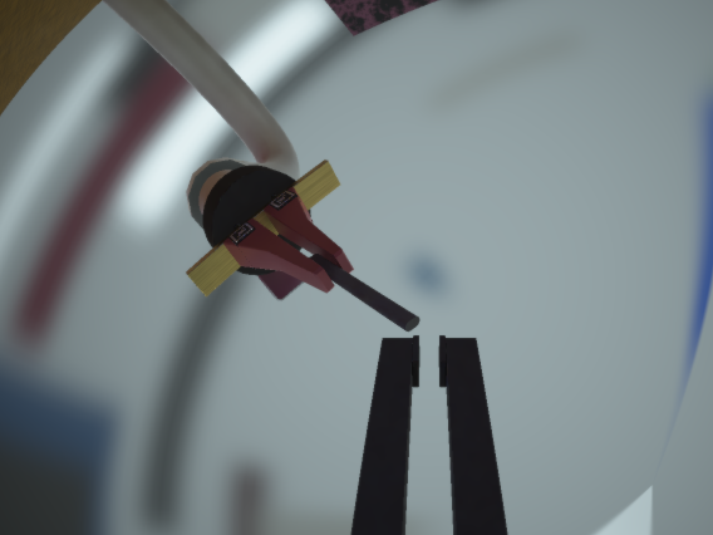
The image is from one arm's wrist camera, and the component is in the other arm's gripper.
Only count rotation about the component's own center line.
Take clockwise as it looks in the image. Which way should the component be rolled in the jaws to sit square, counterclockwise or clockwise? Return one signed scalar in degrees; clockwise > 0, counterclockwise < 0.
-13
